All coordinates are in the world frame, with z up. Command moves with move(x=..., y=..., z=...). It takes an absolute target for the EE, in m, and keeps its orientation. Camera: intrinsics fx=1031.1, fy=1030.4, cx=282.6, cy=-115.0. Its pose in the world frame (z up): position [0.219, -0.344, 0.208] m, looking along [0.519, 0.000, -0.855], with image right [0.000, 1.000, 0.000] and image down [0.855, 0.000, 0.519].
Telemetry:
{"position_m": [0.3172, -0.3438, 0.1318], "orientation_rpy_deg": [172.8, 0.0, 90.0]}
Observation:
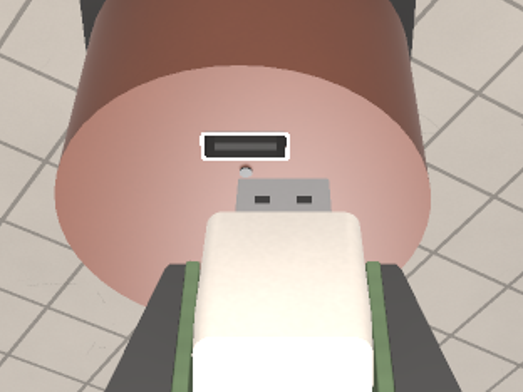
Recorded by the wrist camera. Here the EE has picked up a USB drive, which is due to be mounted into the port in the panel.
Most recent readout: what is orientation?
[172.8, 0.0, 90.0]
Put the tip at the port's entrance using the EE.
move(x=0.3278, y=-0.3497, z=0.1130)
